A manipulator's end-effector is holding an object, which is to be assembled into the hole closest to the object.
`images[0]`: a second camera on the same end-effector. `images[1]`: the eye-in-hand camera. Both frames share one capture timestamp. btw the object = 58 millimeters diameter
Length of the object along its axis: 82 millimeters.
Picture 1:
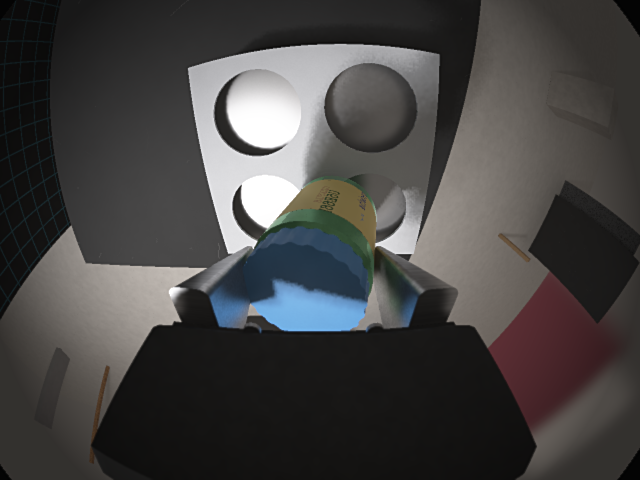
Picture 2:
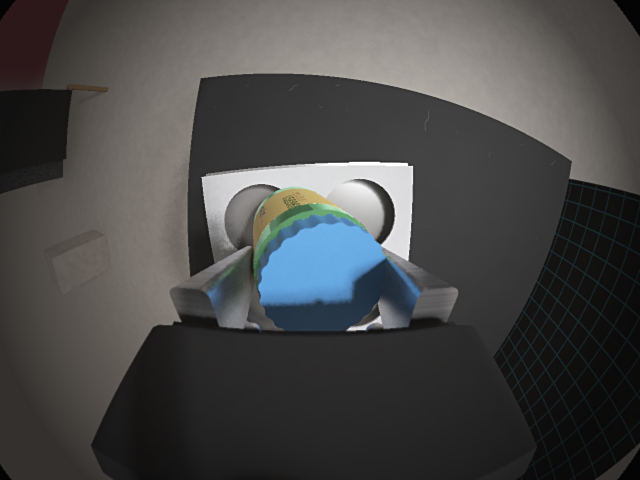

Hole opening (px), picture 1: [367, 211]
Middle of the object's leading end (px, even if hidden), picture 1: [334, 215]
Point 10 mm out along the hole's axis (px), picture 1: [369, 218]
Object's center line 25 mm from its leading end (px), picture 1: [327, 232]
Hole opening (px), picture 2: [261, 223]
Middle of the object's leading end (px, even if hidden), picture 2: [294, 226]
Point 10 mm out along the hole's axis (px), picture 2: [259, 227]
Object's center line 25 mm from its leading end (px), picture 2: [300, 239]
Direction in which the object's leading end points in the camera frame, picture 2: [-0.24, -0.36, 0.90]
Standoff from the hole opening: 8.5 mm
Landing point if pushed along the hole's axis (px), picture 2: [294, 223]
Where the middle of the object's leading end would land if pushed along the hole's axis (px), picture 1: [334, 209]
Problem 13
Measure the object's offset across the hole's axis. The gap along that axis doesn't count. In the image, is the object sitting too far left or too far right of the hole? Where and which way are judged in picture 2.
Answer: Right
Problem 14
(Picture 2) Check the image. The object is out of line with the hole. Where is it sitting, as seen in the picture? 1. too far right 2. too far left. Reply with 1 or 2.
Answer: 1
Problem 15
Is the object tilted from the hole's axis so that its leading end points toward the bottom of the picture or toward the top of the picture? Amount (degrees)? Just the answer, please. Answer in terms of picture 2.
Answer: 3.6 degrees up
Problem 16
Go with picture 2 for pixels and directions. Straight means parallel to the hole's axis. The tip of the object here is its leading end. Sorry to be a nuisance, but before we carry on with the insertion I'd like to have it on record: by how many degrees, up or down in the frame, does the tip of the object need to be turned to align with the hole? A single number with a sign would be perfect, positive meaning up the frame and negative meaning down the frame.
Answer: -3.6°
